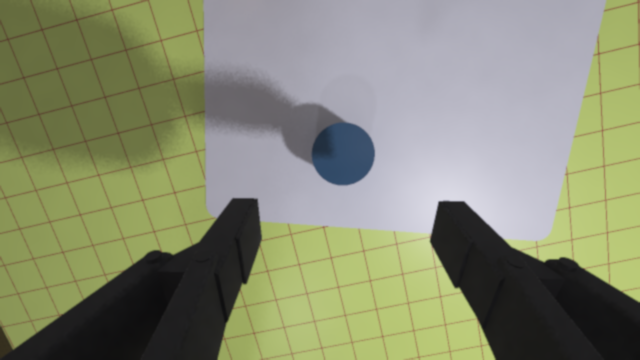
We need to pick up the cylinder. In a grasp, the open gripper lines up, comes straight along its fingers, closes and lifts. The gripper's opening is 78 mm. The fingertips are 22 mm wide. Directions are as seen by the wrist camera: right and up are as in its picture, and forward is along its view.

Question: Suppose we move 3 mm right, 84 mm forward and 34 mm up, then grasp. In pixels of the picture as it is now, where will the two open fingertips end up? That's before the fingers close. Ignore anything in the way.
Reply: [288, 158] and [391, 159]

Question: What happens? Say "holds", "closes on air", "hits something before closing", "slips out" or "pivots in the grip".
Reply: holds
